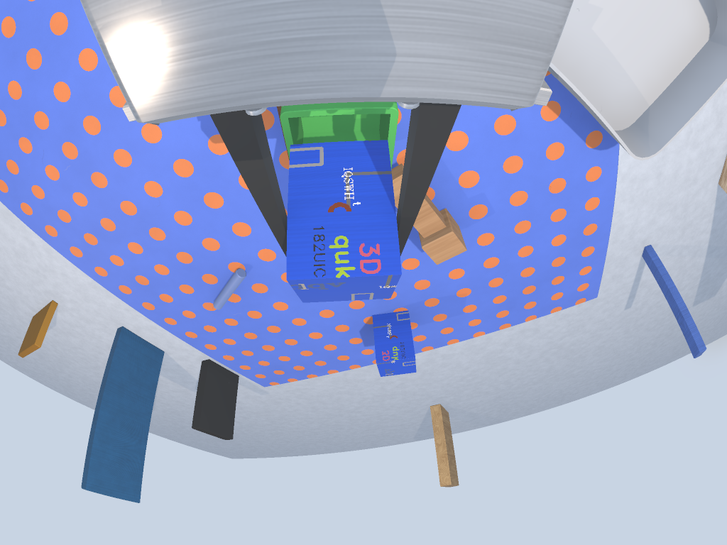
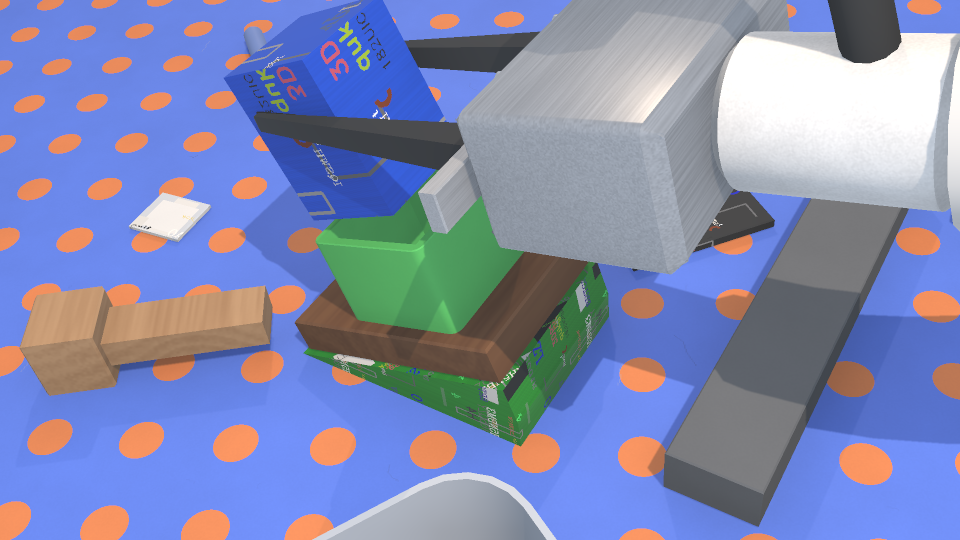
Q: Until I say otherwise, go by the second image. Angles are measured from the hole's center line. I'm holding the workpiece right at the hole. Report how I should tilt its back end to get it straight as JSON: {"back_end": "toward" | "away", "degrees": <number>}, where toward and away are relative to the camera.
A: {"back_end": "toward", "degrees": 4}
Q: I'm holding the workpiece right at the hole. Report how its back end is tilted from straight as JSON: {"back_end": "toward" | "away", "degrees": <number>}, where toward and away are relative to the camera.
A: {"back_end": "away", "degrees": 4}
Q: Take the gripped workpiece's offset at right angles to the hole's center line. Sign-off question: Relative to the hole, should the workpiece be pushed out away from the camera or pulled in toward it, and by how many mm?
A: In toward the camera, 3.9 mm
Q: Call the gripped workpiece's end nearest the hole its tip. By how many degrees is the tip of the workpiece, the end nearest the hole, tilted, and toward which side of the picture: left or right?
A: 4° to the right
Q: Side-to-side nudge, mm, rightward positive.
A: 2.8 mm
